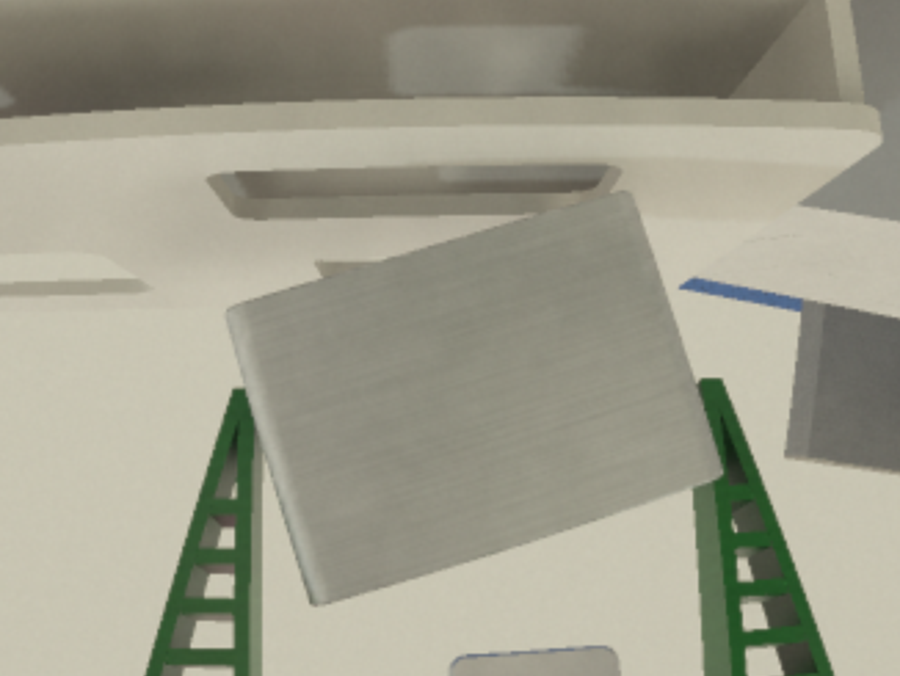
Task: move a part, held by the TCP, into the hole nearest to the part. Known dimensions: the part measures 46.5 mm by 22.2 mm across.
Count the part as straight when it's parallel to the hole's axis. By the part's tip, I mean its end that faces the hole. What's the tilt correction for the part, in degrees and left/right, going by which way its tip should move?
16° right
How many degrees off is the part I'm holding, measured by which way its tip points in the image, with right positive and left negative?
-16°
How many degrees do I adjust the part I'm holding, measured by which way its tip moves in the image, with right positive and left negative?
16°
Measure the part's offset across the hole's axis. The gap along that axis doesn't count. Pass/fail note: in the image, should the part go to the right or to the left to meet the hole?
To the left
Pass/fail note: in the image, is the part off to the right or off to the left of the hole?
Off to the right
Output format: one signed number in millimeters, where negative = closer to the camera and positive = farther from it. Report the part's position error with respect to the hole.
-5.5
